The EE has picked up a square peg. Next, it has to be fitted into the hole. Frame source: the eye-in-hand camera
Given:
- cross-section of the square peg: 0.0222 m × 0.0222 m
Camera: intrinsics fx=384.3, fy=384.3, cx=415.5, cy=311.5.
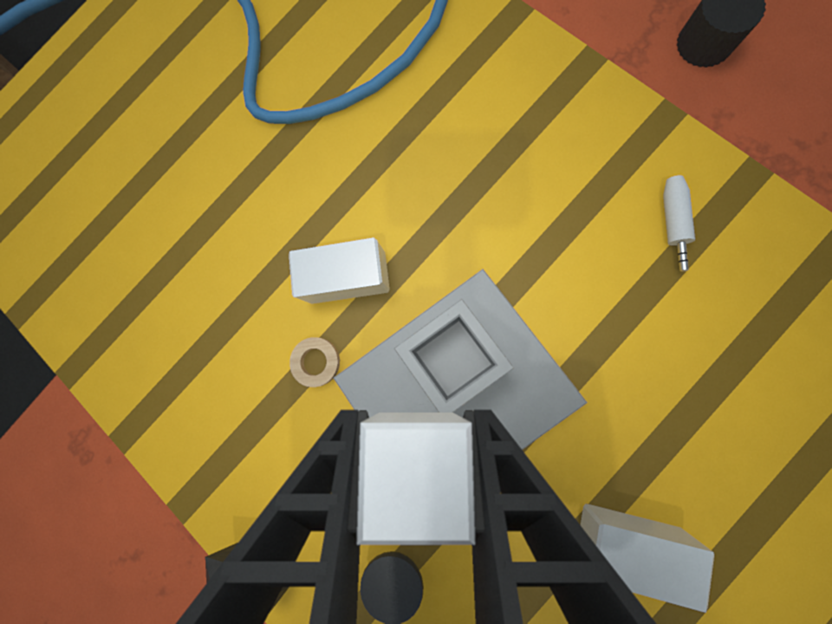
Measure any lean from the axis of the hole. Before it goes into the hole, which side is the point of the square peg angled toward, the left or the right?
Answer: It's angled toward the left.

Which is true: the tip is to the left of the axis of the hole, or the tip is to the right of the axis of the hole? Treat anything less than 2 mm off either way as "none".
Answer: Left

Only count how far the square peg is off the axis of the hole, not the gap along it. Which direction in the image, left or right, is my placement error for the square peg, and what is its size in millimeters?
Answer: Left, 11 mm

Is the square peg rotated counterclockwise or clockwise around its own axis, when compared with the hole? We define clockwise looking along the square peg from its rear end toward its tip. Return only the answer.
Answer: Clockwise

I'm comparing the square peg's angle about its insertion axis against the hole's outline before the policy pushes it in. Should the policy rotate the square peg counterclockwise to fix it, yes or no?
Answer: Yes.

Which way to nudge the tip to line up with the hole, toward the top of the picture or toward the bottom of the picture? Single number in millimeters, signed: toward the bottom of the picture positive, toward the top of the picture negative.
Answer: -28

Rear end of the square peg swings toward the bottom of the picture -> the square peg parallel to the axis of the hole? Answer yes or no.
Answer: Yes

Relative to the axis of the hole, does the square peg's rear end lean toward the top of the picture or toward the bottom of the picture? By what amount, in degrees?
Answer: 5° up

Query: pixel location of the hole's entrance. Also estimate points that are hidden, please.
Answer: (452, 358)

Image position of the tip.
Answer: (415, 450)

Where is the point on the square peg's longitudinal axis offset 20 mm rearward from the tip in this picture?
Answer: (415, 461)

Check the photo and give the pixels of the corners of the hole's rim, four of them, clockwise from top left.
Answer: (411, 351), (459, 316), (495, 365), (446, 400)

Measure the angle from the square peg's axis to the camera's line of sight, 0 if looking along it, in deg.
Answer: 8

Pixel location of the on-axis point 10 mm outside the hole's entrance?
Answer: (452, 357)

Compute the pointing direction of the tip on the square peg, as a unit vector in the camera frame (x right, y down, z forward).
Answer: [0.00, 0.20, 0.98]

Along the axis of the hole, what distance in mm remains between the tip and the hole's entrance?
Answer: Unclear from nearly end-on: probably 23 to 40 mm. A side view would settle it.

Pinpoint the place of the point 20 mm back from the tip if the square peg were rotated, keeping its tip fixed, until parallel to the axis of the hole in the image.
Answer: (407, 468)

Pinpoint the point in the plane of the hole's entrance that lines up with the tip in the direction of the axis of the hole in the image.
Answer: (425, 429)
